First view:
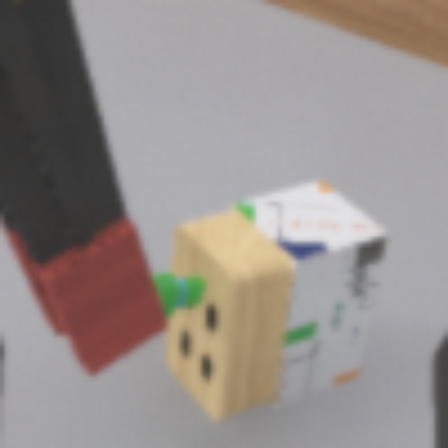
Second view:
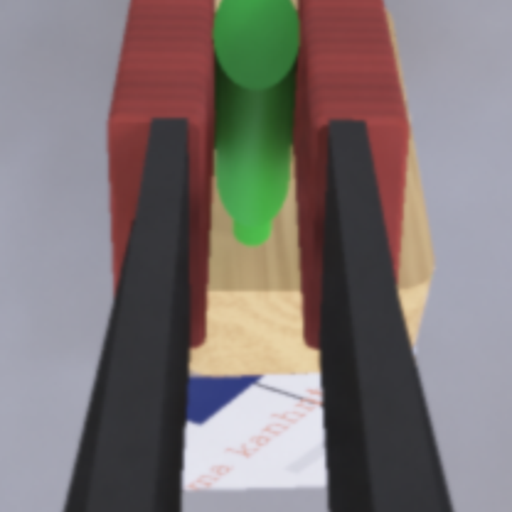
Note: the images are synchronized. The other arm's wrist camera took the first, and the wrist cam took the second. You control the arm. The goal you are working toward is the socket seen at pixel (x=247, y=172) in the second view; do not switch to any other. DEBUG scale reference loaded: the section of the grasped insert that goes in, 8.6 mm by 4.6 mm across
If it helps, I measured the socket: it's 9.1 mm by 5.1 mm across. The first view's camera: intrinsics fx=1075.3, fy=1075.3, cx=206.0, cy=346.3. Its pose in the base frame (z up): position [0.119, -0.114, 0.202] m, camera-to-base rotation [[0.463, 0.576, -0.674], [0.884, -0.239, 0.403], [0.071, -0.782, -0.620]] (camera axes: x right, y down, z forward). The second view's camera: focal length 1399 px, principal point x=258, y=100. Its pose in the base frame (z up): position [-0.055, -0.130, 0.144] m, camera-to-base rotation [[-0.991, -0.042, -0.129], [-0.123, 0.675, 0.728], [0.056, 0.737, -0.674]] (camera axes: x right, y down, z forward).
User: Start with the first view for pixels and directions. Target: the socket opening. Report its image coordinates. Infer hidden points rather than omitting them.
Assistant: x=211, y=317

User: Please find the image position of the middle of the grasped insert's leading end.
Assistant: x=199, y=290

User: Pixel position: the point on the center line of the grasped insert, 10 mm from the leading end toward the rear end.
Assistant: x=167, y=296

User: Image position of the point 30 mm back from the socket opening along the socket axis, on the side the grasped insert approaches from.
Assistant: x=110, y=349

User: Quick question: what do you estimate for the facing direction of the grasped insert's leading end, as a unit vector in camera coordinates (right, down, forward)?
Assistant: [0.80, -0.18, 0.57]

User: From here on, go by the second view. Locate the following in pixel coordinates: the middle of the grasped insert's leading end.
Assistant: x=252, y=215

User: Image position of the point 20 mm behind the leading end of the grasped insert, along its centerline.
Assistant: x=254, y=124

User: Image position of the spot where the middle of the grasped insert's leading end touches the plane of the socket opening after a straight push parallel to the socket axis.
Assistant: x=249, y=239

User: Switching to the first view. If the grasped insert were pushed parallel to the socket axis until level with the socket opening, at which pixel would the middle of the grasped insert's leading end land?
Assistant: x=215, y=285

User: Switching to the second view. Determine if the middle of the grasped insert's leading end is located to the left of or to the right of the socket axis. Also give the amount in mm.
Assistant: 1.0 mm right

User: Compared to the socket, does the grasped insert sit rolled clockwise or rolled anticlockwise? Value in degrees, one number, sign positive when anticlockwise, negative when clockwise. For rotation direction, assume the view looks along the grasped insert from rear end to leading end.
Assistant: -3

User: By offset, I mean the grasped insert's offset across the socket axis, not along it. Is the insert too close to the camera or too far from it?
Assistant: Too close

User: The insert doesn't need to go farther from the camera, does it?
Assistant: Yes, it does.

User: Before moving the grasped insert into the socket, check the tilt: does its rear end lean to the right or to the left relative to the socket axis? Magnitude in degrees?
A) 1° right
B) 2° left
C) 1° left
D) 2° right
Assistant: B

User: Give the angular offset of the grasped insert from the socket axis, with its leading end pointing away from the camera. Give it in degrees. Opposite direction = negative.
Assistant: 9

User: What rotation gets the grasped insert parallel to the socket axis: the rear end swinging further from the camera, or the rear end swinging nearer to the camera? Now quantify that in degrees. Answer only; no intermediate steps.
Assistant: 9° further

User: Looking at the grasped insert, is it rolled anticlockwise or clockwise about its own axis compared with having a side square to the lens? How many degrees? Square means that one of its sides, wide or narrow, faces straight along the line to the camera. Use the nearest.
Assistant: 1° anticlockwise

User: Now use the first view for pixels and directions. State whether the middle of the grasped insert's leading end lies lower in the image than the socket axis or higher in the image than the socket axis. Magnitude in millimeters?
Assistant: 7.8 mm higher
